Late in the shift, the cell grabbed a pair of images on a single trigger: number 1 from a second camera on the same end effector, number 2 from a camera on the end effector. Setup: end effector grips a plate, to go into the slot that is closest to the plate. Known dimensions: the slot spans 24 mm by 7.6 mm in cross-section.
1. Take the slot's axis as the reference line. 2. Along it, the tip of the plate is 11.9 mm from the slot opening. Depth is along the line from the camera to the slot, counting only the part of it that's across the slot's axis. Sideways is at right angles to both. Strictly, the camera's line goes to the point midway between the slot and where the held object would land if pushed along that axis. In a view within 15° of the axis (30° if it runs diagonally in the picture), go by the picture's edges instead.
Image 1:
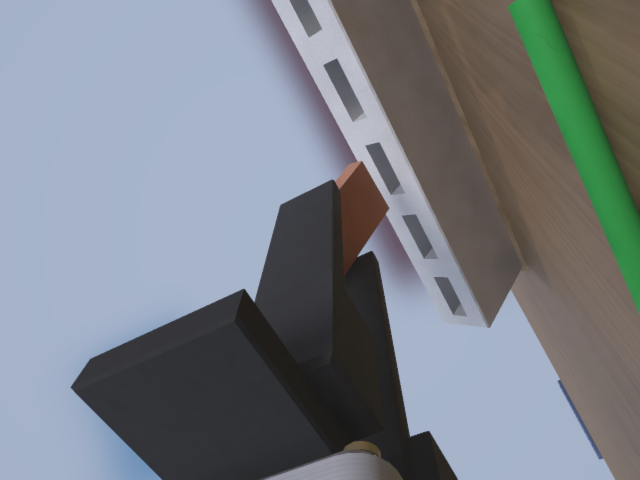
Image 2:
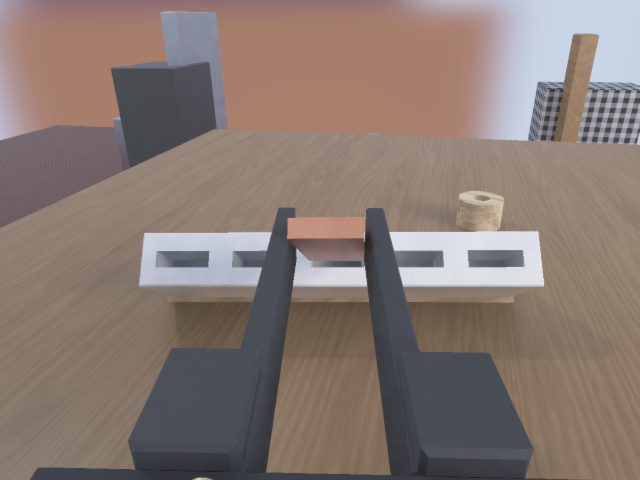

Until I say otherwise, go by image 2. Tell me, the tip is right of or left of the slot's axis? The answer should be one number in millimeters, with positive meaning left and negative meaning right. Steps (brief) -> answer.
Tip at (337, 253), slot at (337, 258)
Gap along the axis ≈ 11.9 mm
Pushed straight in, it lands at (337, 259)
Its miss has a component of 0.0 px left
Scale that way ≈ 2.27 px/mm
Offset = 0.0 / 2.27 = 0.0 mm
=> 0.0
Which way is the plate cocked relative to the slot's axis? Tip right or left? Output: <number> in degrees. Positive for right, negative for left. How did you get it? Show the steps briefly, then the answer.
Tip at (337, 253)
50 mm back along its center line: (327, 232)
If it were straight, that would be at (337, 220)
The difference has a component of 9.5 px left
At about 3.21 px/mm, that's 9.5 / 3.21 = 3.0 mm
Its tail end leans asin(3.0 / 50) = 3° that way, so its tip points right
=> 3
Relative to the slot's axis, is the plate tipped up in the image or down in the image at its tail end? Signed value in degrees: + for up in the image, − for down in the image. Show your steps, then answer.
Tip at (337, 253)
50 mm back along its center line: (327, 232)
If it were straight, that would be at (337, 220)
The difference has a component of 11.5 px down in the image
At about 3.1 px/mm, that's 11.5 / 3.1 = 3.7 mm
Its tail end leans asin(3.7 / 50) = 4° that way, so its tip points up in the image
=> -4
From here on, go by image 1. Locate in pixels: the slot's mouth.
(385, 169)
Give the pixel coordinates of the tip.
(369, 186)
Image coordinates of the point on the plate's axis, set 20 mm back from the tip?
(345, 218)
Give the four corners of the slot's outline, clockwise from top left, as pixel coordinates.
(365, 145), (379, 141), (405, 193), (390, 195)
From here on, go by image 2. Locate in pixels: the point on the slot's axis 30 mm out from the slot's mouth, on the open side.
(337, 243)
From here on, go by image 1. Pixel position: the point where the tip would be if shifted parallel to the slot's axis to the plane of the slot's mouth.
(385, 169)
